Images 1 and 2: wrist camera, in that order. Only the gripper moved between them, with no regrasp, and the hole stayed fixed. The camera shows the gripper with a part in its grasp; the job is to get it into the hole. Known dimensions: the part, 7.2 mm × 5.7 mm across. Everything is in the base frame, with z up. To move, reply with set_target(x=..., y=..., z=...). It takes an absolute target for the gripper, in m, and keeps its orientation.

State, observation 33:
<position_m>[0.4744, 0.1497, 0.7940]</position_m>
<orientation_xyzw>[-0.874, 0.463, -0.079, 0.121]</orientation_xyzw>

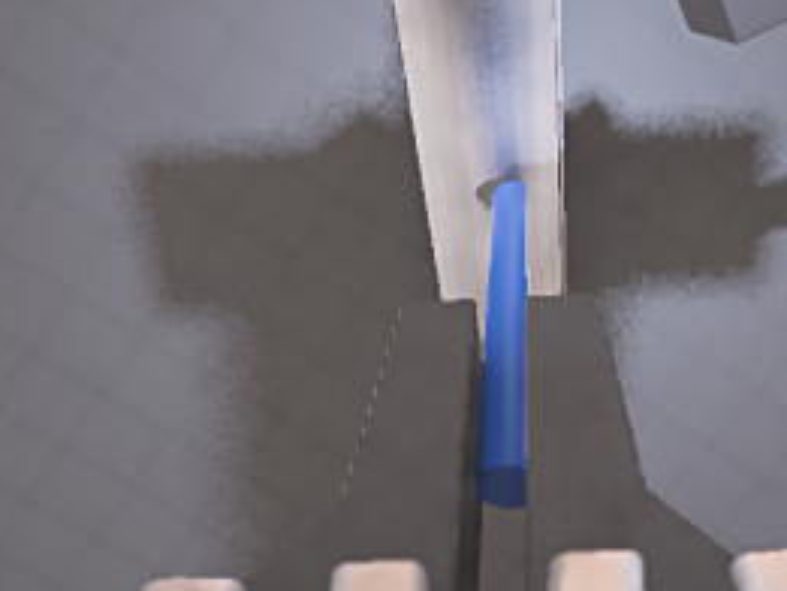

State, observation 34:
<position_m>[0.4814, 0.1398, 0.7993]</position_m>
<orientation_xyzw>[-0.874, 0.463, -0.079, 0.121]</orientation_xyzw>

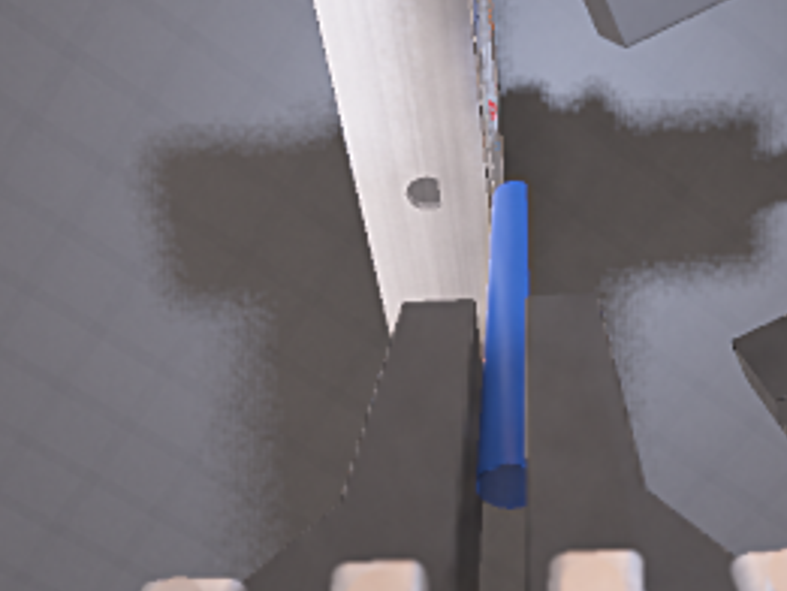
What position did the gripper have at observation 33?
[0.4744, 0.1497, 0.7940]
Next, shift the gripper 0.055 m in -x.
set_target(x=0.4264, y=0.1398, z=0.7993)
